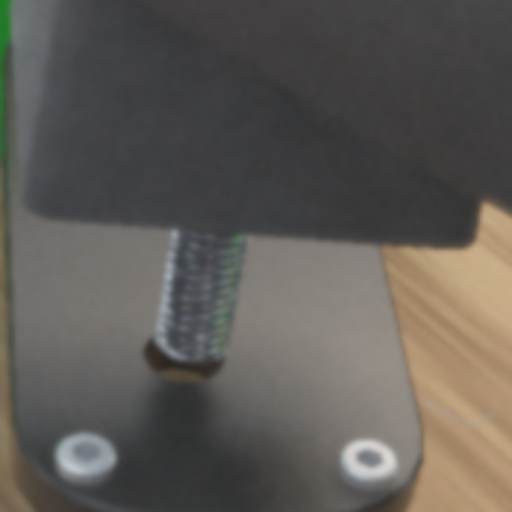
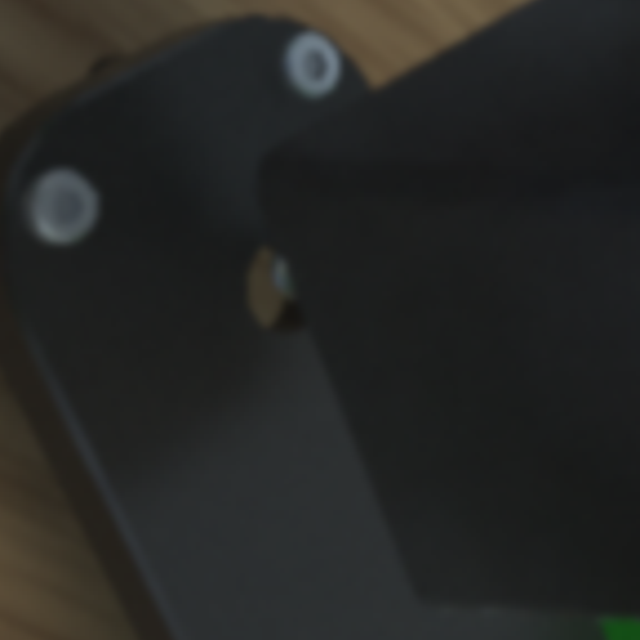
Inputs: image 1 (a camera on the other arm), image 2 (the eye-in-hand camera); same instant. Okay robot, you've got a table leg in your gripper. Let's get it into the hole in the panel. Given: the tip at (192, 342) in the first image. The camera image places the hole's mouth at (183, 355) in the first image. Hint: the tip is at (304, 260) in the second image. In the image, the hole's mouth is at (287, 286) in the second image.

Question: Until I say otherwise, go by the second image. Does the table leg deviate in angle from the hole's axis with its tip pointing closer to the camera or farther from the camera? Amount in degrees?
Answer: 0°
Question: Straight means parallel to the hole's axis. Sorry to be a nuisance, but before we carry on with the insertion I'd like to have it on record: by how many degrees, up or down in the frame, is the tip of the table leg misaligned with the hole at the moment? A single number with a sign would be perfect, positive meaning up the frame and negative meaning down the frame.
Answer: +5°
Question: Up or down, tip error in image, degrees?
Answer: Up 5°
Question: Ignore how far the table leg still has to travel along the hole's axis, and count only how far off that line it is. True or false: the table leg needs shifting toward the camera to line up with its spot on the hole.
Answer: False
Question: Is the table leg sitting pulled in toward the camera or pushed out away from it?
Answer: Pulled in toward the camera, 1.1 mm.
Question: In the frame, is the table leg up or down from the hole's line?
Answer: It's up from the line in the frame.
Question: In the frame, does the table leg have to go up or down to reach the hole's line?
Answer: It has to go down in the frame.
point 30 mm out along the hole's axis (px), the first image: (227, 41)
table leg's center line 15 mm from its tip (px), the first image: (220, 183)
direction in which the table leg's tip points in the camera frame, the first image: [-0.16, 0.78, 0.60]
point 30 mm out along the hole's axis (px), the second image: (602, 272)
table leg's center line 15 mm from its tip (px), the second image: (456, 271)
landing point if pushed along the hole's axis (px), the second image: (274, 262)
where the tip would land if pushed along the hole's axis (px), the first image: (187, 372)
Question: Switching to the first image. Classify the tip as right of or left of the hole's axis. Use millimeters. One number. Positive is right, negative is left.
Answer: +0.5
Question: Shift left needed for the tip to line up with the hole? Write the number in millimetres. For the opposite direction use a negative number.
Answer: +0.5
